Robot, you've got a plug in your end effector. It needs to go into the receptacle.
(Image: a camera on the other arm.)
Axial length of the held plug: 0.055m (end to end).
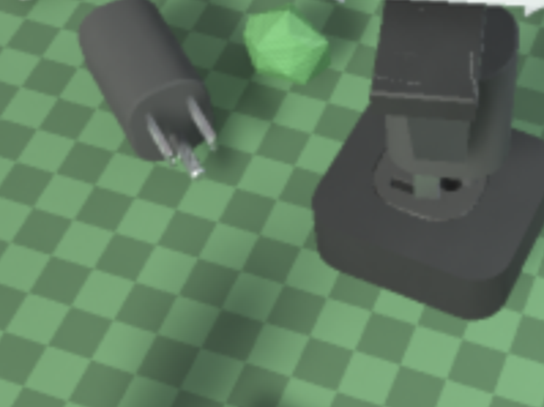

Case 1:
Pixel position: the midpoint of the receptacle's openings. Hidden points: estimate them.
(430, 174)
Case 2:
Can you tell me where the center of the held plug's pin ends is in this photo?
(447, 179)
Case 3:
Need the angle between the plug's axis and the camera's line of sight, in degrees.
36
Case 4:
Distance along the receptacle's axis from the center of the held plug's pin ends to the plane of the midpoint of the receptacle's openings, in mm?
7.7 mm
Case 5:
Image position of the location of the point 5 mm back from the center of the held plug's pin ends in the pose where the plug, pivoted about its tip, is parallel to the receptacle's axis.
(448, 167)
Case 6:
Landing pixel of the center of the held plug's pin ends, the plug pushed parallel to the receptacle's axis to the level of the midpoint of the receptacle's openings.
(447, 196)
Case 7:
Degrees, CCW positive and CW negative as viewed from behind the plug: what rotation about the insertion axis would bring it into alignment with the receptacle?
-19°
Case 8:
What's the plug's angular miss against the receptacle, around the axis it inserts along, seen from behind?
19 degrees counterclockwise
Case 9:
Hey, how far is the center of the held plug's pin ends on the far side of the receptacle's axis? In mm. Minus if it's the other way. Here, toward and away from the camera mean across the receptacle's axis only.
-7.2
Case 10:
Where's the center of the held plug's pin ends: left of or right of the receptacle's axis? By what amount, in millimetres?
4.6 mm right
